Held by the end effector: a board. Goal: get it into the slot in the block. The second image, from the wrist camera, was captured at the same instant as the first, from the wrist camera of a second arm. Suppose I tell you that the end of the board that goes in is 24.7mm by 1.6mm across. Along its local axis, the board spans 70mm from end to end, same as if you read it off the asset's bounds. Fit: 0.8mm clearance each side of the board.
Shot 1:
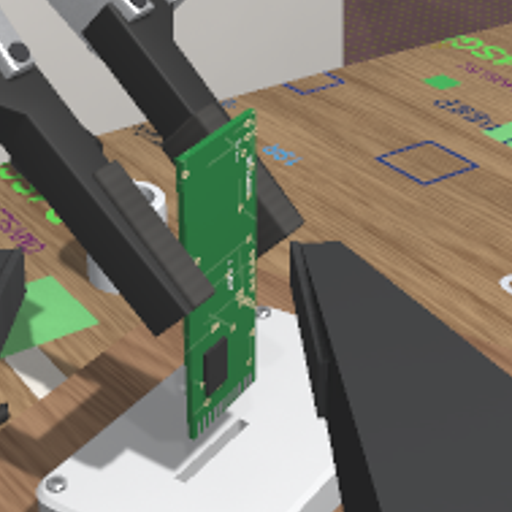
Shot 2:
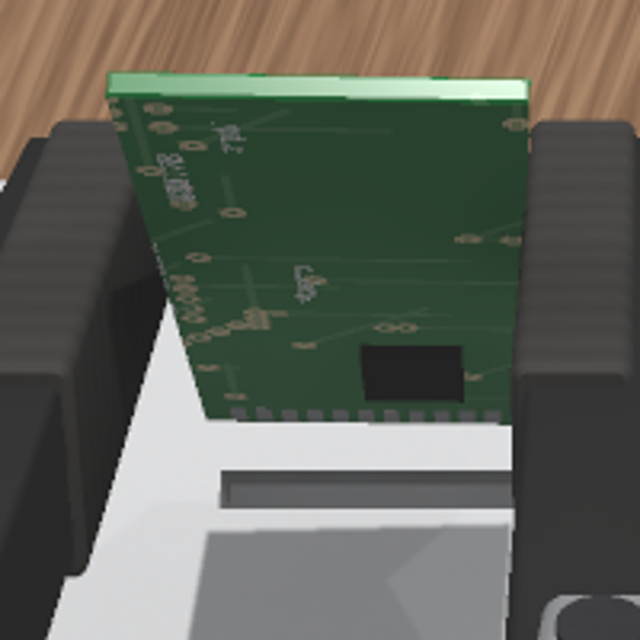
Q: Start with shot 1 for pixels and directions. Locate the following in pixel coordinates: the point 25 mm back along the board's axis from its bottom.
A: (221, 319)

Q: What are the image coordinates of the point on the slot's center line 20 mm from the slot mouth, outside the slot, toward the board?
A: (209, 380)

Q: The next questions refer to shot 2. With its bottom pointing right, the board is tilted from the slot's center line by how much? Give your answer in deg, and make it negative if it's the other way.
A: -3

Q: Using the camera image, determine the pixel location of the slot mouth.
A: (377, 489)

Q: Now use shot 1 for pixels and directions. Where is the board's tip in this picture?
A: (223, 408)

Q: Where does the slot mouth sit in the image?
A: (213, 450)

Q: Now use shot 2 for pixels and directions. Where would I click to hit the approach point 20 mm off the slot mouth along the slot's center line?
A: (355, 437)

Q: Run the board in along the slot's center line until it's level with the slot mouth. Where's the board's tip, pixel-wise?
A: (377, 449)

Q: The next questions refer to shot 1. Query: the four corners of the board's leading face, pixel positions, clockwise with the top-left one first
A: (188, 438), (250, 377), (256, 380), (194, 440)

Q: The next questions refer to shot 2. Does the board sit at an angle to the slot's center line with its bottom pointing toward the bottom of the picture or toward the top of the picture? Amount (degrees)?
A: 3° down

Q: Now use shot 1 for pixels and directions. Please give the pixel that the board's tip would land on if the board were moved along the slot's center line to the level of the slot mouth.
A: (225, 454)

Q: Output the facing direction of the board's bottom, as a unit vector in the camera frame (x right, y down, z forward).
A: [0.04, 0.81, 0.58]

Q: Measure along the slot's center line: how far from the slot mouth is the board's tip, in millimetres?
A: 13 mm

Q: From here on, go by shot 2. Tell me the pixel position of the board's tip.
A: (363, 414)

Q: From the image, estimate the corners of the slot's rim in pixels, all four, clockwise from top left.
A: (221, 470), (534, 470), (533, 508), (219, 508)

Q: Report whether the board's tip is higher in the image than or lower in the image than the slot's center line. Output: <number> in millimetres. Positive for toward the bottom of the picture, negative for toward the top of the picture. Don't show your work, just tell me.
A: -3

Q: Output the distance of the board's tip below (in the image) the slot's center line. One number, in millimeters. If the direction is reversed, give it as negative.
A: -3

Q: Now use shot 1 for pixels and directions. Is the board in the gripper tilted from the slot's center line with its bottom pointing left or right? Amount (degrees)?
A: 1° left

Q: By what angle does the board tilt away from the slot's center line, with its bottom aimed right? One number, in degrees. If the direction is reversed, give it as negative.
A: -1
